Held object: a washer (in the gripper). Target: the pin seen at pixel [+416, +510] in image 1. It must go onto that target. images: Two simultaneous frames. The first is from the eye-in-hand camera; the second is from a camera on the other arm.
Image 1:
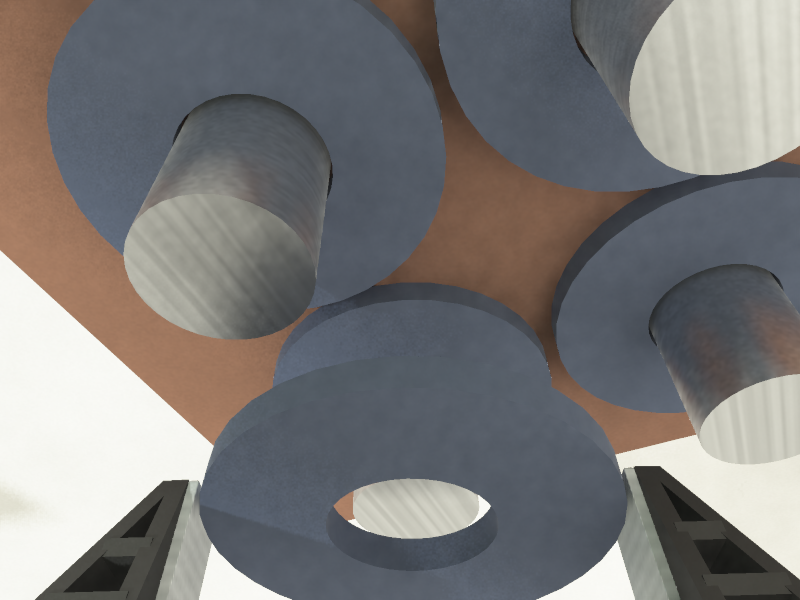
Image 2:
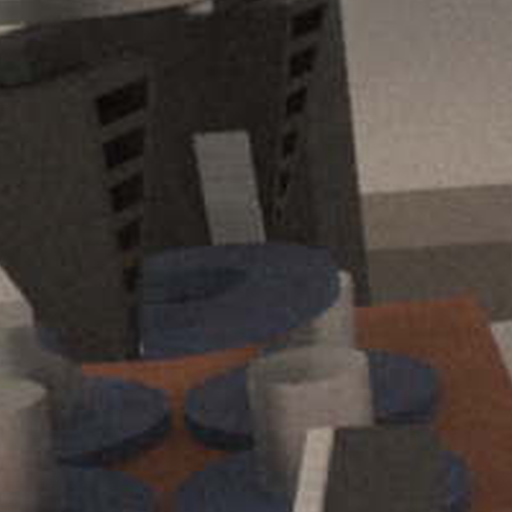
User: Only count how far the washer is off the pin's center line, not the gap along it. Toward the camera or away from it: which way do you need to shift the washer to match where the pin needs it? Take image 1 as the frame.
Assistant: Away

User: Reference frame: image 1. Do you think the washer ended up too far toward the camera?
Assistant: Yes

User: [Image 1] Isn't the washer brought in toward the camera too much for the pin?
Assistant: Yes

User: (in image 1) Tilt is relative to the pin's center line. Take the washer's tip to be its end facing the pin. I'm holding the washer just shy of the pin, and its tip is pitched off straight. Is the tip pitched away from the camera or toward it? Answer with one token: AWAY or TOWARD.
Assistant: AWAY

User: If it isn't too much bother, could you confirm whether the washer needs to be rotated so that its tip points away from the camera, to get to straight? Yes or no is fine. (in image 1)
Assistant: No
